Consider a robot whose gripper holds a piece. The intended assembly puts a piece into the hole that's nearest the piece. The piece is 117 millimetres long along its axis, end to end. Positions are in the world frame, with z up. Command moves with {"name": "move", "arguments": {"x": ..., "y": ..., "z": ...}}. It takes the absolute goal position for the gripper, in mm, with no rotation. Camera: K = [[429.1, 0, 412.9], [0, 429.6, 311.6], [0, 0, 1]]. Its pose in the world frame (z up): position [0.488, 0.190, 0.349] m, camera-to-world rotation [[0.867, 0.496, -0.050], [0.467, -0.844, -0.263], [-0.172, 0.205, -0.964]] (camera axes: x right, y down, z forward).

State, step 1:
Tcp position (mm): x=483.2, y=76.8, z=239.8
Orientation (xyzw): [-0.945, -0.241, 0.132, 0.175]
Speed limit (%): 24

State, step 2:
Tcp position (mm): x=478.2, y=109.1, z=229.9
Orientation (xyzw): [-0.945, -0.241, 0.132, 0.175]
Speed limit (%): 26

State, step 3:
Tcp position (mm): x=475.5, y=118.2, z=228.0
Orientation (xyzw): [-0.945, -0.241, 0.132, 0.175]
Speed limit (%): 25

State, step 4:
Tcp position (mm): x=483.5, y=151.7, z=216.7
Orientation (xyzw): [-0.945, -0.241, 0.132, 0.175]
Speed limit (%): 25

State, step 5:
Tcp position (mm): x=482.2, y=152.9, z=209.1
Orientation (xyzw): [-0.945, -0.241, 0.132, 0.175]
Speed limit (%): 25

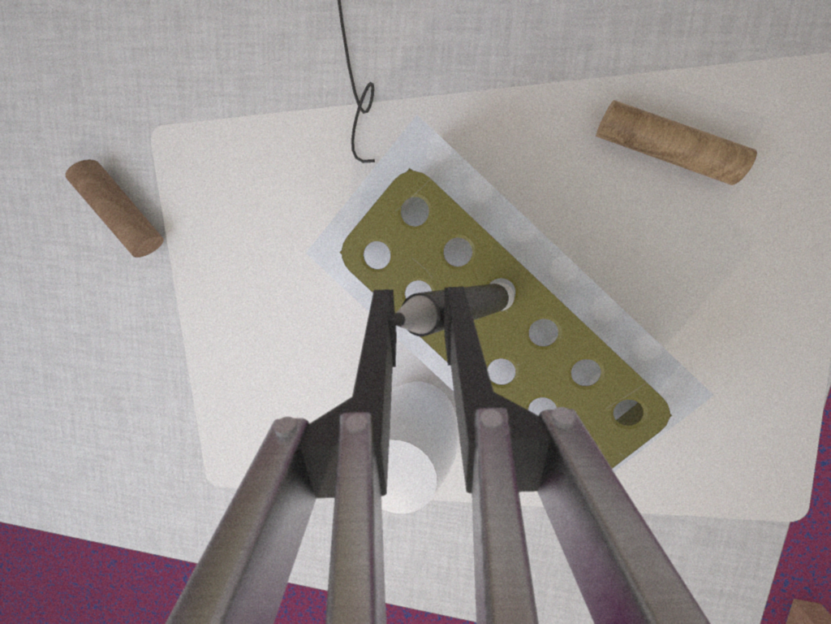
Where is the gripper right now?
x=482.2, y=152.9, z=209.1
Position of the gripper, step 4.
x=483.5, y=151.7, z=216.7
